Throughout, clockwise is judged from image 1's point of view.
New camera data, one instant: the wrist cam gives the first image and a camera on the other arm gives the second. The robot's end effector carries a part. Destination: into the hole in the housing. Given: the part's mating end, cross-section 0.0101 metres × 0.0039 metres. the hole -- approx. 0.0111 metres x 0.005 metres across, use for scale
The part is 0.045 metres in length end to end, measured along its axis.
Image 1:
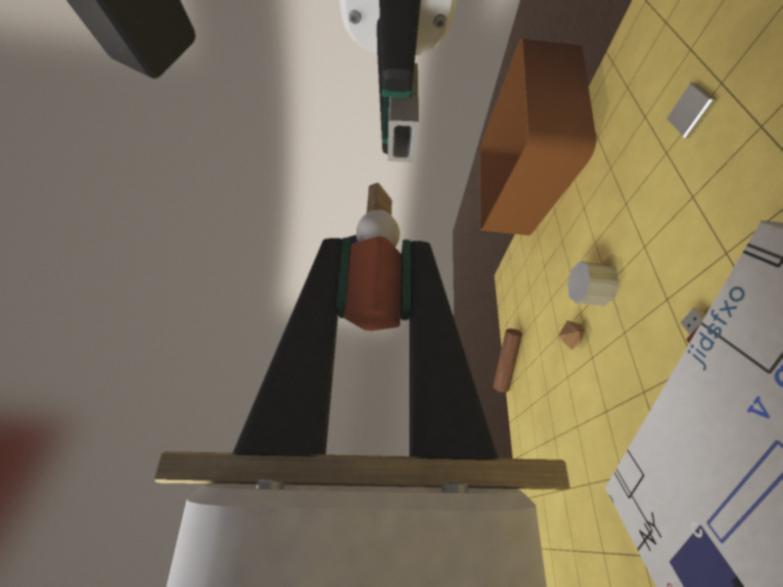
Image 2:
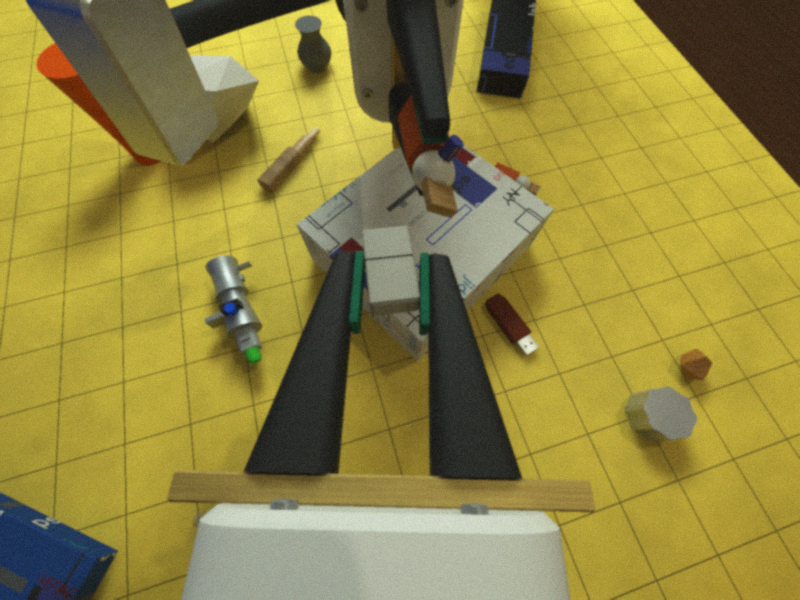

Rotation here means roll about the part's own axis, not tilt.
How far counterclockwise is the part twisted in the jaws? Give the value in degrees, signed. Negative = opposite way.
+29.9

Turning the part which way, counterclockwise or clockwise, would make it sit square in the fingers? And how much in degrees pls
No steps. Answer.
29.9 deg clockwise
